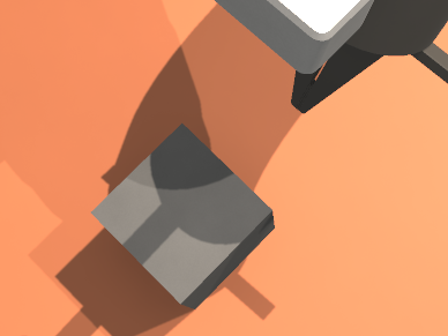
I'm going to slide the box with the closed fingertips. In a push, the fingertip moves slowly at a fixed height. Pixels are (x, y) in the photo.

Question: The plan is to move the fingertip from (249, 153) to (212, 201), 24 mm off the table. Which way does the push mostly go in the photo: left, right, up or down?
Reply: down

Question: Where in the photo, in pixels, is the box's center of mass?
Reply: (189, 220)

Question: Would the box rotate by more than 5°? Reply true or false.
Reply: false
